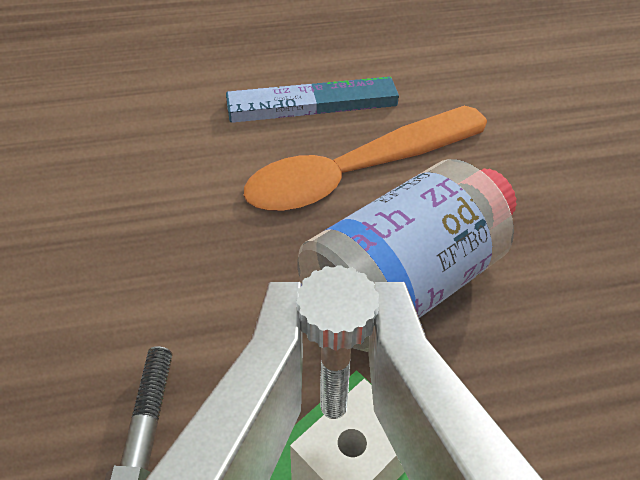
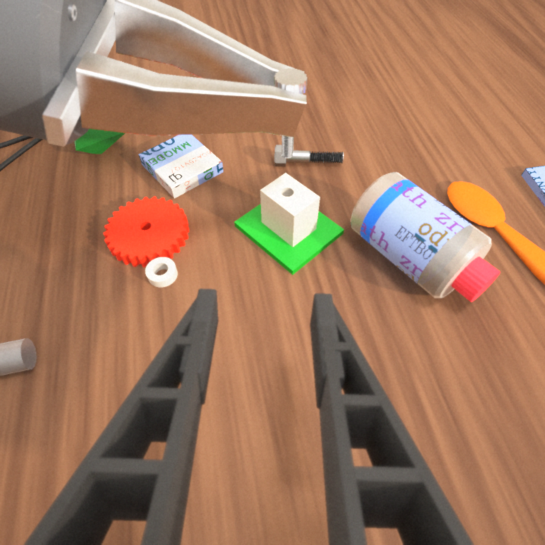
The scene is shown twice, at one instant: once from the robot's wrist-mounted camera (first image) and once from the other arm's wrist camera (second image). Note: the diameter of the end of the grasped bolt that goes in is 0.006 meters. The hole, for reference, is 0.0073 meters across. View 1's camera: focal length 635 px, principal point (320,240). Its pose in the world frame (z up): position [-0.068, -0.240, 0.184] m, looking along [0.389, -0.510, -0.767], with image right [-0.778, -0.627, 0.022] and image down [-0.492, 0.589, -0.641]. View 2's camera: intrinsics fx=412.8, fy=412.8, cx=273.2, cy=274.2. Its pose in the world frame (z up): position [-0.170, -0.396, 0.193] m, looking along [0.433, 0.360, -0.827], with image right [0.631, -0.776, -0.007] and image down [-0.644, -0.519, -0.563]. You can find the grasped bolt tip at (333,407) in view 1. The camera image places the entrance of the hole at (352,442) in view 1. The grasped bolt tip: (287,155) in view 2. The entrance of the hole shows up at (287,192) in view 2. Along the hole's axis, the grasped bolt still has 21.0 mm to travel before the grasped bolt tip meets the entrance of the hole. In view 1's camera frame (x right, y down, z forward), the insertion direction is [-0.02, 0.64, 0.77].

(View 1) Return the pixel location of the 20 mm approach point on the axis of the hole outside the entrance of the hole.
(357,407)
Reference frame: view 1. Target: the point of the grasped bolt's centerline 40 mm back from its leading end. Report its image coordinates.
(337,303)
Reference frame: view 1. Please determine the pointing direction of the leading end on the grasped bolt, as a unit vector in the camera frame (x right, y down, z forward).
[0.00, 0.66, 0.76]
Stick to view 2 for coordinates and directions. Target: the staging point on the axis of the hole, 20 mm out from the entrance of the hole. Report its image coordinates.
(288,163)
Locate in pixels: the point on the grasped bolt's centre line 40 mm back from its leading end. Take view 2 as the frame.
(290,80)
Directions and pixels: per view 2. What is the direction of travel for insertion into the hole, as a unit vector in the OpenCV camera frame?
[0.01, 0.56, 0.83]
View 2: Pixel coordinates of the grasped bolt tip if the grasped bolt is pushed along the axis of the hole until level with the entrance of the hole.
(286,185)
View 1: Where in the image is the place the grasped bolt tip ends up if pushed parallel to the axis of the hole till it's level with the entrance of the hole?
(330,444)
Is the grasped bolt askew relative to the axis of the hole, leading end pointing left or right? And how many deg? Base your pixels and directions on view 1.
Right, 1°
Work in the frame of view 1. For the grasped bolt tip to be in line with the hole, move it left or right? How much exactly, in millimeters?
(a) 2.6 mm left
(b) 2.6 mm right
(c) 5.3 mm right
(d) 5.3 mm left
c
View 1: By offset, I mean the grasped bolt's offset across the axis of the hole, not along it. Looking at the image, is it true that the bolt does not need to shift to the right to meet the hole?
No
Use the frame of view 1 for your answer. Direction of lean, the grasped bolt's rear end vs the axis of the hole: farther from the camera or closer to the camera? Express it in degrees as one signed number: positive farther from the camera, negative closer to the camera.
1
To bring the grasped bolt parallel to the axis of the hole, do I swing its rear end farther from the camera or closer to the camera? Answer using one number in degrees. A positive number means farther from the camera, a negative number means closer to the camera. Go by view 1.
-1
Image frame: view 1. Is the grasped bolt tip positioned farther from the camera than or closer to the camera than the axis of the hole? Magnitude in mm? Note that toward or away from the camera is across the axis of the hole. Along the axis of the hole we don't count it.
Closer, 1.2 mm
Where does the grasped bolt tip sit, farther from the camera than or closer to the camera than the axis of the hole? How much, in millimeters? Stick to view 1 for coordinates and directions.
Closer, 1.2 mm
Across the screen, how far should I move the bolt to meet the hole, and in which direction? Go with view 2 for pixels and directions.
0.7 mm to the right
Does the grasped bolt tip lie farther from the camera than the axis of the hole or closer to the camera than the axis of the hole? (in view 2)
Farther
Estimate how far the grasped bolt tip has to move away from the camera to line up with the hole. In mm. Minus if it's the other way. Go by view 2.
-5.4
